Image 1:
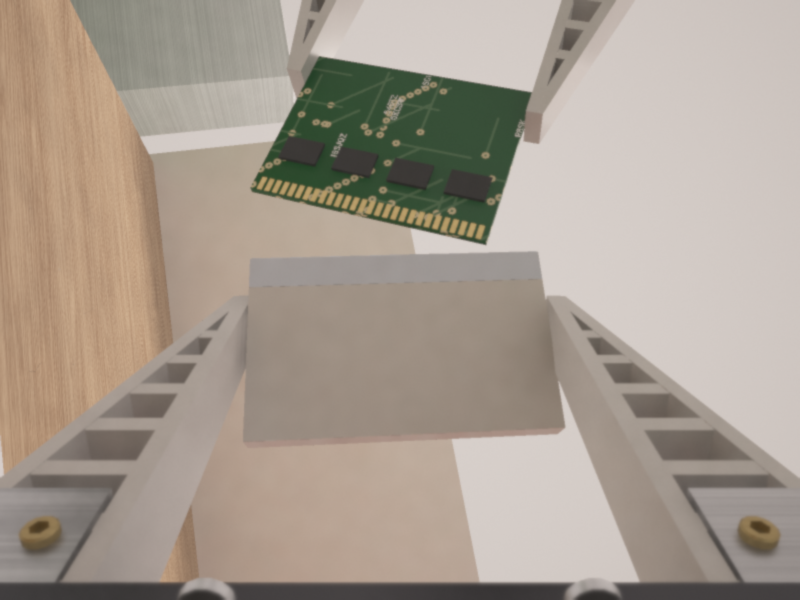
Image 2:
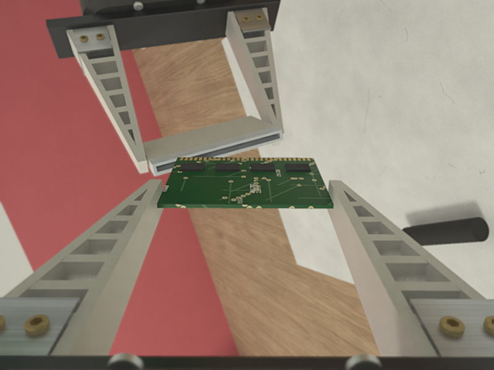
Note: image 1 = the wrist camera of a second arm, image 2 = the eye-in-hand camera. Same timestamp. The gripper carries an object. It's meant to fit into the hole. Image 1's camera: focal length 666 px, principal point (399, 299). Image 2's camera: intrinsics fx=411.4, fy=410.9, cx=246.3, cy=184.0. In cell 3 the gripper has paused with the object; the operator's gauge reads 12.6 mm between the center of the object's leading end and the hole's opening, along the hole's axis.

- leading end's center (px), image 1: (363, 216)
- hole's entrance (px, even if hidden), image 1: (395, 259)
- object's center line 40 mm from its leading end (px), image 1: (416, 90)
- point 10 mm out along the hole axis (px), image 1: (393, 220)
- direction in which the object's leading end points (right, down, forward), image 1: [-0.32, 0.85, -0.41]
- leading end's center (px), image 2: (245, 159)
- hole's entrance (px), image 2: (221, 151)
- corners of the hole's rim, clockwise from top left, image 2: (155, 166), (279, 132), (280, 138), (157, 172)
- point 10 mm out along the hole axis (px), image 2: (228, 157)
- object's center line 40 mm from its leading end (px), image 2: (245, 199)
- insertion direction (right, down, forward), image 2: [-0.37, -0.31, 0.88]
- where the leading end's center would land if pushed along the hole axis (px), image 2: (235, 152)
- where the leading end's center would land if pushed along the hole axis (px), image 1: (365, 264)

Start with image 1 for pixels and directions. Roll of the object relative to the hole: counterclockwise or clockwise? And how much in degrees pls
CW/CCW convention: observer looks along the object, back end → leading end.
clockwise, 9.2 degrees

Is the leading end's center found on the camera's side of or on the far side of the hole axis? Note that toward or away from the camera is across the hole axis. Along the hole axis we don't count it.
far side

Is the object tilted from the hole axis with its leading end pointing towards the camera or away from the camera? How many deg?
towards, 2.0 degrees

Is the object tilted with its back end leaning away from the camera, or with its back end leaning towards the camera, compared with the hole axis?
away

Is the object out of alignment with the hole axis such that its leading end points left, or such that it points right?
left

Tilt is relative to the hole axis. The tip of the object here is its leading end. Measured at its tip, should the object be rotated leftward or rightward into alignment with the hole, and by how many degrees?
Rightward, 21.8°

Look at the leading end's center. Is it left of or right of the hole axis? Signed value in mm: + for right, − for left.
-7
